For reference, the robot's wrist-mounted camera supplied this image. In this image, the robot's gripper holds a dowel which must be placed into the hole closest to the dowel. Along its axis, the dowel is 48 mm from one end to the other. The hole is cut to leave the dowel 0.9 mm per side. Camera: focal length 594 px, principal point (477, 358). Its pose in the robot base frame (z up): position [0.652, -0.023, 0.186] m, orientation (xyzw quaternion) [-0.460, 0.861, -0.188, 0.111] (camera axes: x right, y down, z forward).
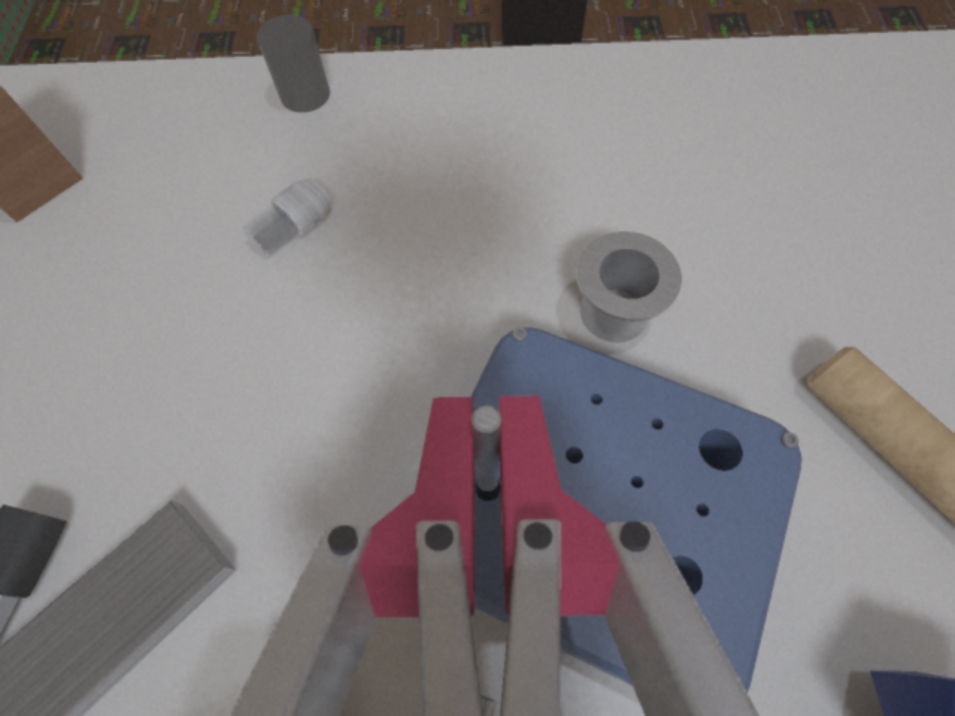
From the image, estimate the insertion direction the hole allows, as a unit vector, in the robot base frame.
[0.00, 0.00, -1.00]
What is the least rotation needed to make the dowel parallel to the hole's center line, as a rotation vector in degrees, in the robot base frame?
[0, 0, 0]
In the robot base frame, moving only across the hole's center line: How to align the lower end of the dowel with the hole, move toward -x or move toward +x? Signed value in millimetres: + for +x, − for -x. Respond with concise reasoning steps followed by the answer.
Move to the right ≈ 0.0 mm, along [-0.55, -0.83, 0.00]
Move toward the bottom of the picture ≈ -0.7 mm, along [-0.83, 0.55, 0.00]
x: 0.0 × -0.55 + -0.7 × -0.83 = 0.6 mm
Answer: +0.6
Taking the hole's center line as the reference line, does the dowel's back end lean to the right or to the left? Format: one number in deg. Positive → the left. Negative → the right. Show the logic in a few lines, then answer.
Lower end at (487, 481)
30 mm back along its center line: (487, 447)
If it were straight, that would be at (487, 447)
The difference has a component of 0.0 px to the right
At about 4.78 px/mm, that's 0.0 / 4.78 = 0.0 mm
Its back end leans asin(0.0 / 30) = 0° that way
Answer: 0
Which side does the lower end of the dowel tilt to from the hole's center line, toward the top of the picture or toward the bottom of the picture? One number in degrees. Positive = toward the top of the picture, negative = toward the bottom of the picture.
0
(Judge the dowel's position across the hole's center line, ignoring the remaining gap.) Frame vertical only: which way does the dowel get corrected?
Toward the top
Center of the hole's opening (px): (487, 487)
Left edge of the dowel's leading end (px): (479, 481)
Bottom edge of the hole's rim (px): (487, 500)
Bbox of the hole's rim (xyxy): [474, 474, 500, 500]
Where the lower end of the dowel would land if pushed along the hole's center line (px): (487, 490)
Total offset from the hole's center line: 0.7 mm
